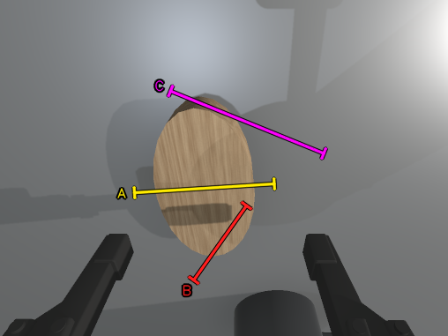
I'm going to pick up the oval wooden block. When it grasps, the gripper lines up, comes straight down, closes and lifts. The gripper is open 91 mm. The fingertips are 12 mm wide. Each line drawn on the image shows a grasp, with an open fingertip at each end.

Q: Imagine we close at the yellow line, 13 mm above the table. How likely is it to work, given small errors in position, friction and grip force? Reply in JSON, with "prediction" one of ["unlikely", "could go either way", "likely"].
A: {"prediction": "likely"}
